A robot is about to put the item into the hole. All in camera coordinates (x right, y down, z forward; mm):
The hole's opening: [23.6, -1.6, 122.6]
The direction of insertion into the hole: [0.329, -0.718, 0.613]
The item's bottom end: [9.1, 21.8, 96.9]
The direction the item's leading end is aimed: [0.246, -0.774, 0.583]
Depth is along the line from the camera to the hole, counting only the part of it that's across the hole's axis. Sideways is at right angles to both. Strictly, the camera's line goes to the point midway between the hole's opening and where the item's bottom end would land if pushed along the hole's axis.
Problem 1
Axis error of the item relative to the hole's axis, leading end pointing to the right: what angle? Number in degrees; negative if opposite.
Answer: -5.1
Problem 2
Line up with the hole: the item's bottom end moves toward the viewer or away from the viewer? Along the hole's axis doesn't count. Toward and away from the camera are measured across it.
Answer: away
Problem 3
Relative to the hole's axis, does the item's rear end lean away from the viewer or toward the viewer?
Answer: away
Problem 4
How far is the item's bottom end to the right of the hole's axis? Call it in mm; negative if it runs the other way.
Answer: -2.6
